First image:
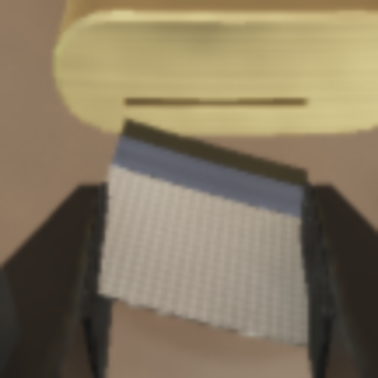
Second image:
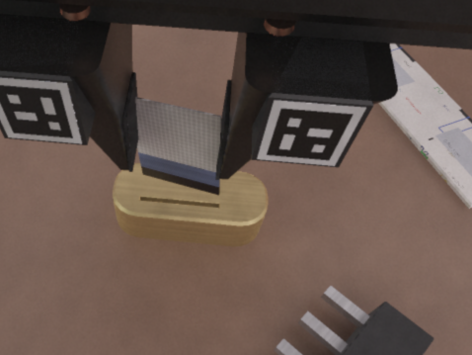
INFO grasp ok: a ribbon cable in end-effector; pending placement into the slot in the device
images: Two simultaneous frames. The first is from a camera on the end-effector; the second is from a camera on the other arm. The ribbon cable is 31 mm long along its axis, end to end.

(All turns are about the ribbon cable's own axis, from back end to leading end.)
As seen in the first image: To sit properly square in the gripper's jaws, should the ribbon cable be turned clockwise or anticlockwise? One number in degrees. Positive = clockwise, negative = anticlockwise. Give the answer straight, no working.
-17
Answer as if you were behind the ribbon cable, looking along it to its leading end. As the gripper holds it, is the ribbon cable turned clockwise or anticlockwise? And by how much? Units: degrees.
Clockwise, 17 degrees
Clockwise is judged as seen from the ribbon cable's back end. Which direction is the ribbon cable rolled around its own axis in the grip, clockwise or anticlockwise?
Clockwise
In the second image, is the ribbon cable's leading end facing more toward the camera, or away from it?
Away
